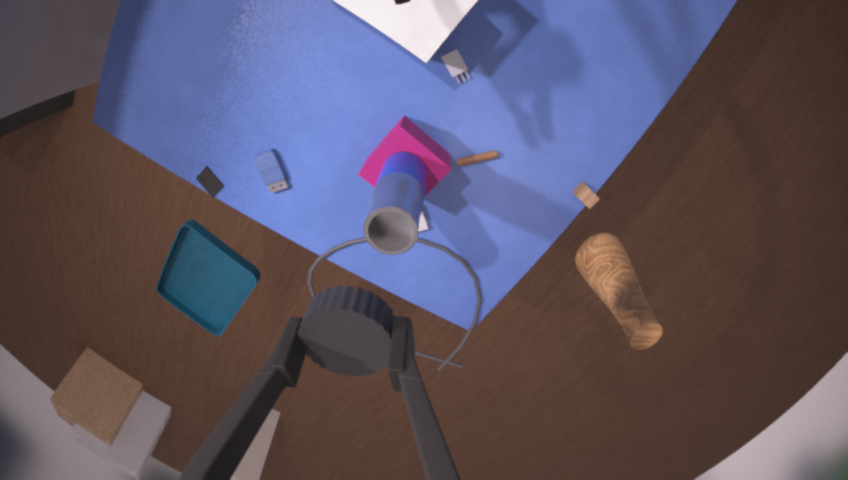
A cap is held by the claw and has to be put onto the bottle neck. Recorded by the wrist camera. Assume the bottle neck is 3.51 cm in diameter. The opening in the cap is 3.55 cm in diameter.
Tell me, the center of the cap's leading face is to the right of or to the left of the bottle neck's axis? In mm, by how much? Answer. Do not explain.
9 mm left
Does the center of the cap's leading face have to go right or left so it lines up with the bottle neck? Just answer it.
Right
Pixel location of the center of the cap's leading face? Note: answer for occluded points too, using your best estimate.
[351, 321]
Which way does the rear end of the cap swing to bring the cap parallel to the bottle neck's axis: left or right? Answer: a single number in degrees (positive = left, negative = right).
0
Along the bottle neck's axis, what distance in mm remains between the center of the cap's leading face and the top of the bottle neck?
89 mm
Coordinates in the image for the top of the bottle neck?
[390, 232]
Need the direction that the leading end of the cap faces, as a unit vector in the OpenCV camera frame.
[0.03, -0.51, 0.86]
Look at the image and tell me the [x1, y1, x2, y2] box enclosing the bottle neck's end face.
[364, 208, 417, 254]
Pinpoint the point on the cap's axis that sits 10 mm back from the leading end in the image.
[347, 337]
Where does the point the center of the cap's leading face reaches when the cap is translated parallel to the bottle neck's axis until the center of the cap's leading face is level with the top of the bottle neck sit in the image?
[378, 223]
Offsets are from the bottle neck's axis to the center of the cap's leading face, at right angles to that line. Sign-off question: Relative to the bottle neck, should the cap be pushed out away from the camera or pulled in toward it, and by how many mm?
Out away from the camera, 4 mm
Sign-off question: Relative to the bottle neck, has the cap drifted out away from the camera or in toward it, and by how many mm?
In toward the camera, 4 mm
